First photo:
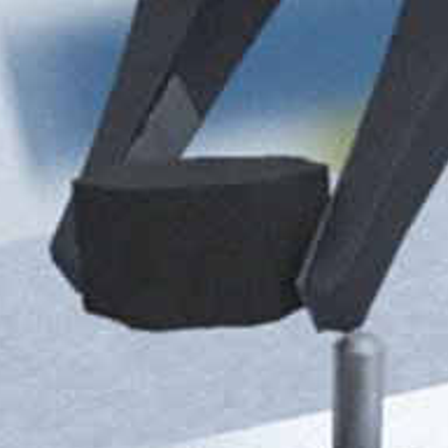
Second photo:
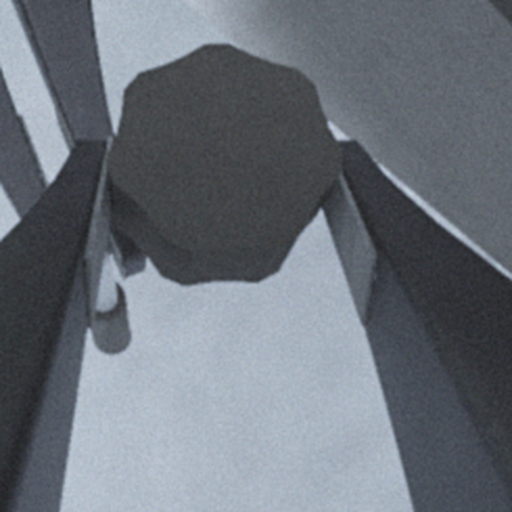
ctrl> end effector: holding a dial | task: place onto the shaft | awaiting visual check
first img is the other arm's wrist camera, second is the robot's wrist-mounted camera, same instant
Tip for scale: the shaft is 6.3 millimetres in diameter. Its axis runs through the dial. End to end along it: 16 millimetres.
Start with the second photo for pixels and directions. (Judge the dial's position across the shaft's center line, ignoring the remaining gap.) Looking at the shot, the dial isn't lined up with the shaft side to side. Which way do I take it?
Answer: Left
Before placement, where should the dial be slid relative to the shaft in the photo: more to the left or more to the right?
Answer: It should be slid more to the left.
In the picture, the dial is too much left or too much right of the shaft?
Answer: Too much right
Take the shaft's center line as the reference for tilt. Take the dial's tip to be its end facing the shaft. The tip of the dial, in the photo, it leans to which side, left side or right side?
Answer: left
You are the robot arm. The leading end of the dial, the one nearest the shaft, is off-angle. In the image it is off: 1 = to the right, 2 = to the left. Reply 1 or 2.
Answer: 2
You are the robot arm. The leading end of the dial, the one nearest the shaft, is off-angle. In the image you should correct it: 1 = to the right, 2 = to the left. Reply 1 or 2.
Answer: 1
